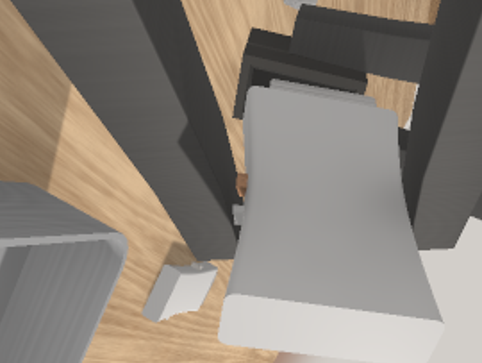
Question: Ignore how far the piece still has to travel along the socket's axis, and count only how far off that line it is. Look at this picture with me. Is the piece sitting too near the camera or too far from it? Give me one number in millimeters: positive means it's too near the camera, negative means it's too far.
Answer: +3.5 mm
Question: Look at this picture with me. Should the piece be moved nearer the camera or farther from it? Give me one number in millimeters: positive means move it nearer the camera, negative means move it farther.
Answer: -3.5 mm
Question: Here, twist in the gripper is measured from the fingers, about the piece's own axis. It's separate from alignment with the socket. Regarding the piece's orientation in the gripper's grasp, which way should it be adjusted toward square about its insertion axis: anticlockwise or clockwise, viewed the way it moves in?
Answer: Anticlockwise
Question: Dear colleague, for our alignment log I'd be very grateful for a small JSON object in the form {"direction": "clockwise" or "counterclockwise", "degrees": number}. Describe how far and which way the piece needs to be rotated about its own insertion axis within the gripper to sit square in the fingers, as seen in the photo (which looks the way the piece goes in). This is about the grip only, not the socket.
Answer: {"direction": "counterclockwise", "degrees": 15}
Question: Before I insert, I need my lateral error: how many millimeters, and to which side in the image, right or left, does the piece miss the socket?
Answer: 5.1 mm, right
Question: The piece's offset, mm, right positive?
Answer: 5.1 mm
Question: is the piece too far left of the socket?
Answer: no
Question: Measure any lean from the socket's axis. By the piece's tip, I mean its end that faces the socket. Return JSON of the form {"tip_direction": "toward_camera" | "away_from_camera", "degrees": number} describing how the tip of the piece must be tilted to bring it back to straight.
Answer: {"tip_direction": "away_from_camera", "degrees": 6}
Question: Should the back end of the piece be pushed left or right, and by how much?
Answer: Left, 3°
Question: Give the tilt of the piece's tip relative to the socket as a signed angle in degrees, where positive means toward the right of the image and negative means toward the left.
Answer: -3°
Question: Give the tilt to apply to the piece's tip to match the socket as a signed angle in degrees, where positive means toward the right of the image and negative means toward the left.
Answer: +3°
